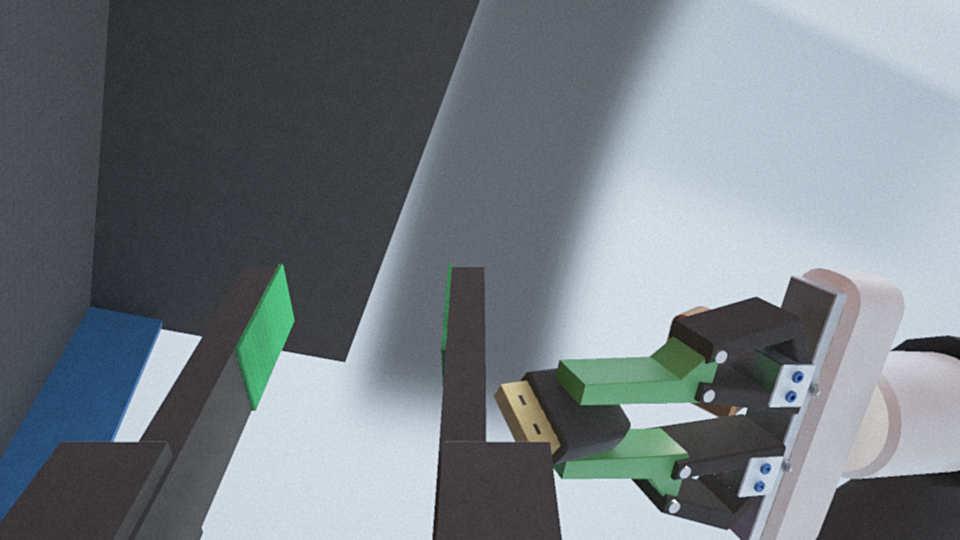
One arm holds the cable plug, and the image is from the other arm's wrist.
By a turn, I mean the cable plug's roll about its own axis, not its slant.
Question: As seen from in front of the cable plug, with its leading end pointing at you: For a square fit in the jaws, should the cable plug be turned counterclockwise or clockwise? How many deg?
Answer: Counterclockwise, 27.7°

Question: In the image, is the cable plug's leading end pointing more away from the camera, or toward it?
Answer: Toward
